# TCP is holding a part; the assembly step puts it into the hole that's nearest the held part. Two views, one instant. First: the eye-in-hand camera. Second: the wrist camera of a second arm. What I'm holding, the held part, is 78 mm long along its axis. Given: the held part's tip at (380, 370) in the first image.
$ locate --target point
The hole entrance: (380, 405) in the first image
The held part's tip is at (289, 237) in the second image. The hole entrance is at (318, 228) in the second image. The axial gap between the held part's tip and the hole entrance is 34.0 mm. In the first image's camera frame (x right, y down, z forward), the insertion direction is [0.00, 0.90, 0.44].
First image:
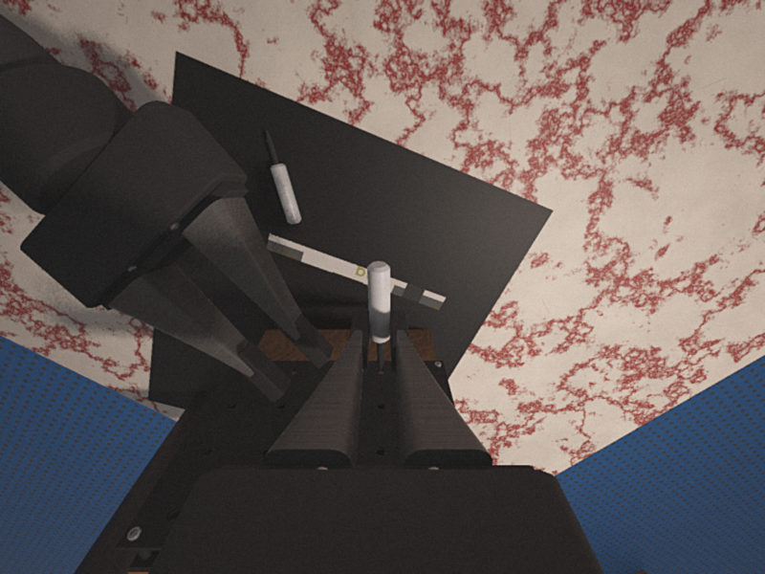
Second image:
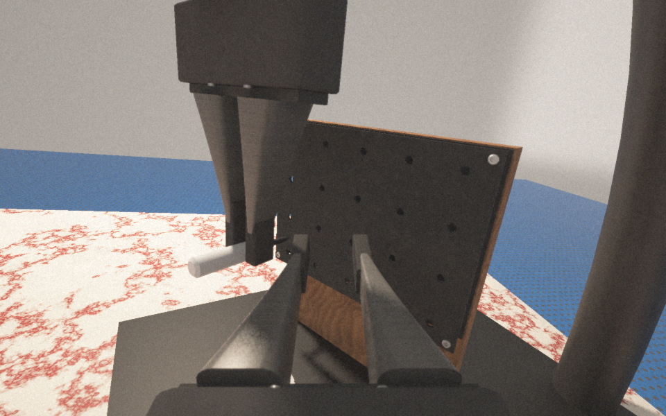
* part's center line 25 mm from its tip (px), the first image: (380, 340)
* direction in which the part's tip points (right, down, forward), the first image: [0.01, 0.88, 0.47]
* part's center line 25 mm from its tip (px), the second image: (263, 245)
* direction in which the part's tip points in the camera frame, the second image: [0.62, -0.16, 0.77]
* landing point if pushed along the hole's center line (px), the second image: (318, 227)
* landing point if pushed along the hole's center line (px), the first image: (380, 406)
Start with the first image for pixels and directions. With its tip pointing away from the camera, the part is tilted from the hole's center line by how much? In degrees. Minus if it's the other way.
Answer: 2
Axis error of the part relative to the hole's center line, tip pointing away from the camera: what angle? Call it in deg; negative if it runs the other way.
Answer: 2
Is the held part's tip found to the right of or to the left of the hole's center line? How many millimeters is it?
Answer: 0.0 mm
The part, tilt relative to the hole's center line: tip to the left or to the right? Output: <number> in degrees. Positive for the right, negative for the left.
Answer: 1
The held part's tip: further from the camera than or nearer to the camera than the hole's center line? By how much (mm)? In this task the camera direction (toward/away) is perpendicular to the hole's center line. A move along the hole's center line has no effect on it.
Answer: 1.3 mm nearer
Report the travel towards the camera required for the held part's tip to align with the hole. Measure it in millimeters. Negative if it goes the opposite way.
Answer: -1.3
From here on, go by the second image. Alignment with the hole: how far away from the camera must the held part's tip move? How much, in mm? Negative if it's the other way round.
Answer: 0.7
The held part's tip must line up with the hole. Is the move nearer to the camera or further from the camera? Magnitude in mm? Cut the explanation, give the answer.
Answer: 0.7 mm further
